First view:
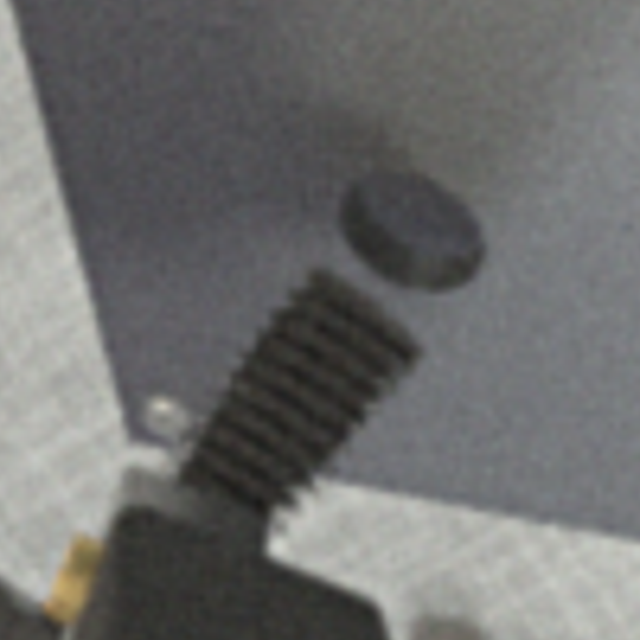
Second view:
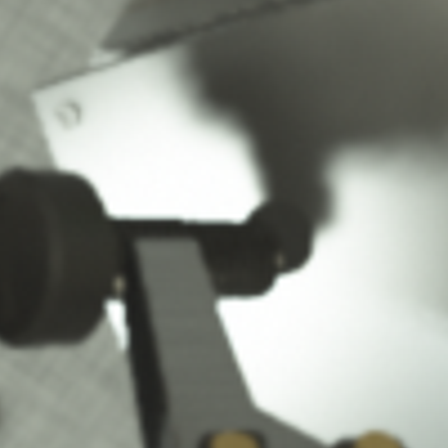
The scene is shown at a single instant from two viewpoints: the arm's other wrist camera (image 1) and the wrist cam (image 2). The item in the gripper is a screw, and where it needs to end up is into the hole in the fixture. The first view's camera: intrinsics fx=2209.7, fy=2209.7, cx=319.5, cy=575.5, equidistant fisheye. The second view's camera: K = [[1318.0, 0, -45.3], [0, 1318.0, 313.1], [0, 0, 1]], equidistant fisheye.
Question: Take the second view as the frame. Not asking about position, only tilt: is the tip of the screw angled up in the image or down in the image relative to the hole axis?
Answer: down
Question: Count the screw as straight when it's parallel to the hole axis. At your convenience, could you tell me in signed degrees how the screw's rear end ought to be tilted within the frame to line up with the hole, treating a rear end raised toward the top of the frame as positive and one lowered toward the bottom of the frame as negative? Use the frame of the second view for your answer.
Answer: -11°
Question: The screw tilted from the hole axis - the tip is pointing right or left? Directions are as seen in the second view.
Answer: right
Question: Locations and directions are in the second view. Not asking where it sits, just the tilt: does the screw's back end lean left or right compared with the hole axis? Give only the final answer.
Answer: left
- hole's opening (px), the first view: (411, 233)
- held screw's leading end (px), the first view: (368, 310)
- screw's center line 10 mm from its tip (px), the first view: (286, 413)
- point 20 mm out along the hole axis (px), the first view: (317, 405)
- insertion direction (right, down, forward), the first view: [0.37, -0.72, 0.58]
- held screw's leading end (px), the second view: (258, 260)
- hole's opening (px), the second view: (277, 239)
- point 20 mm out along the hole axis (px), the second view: (234, 287)
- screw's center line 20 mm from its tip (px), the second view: (146, 259)
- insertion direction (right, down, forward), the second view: [0.50, -0.37, 0.78]
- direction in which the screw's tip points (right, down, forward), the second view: [0.88, -0.02, 0.48]
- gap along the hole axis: 9.4 mm
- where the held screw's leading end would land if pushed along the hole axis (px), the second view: (277, 238)
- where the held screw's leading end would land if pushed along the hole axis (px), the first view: (410, 233)
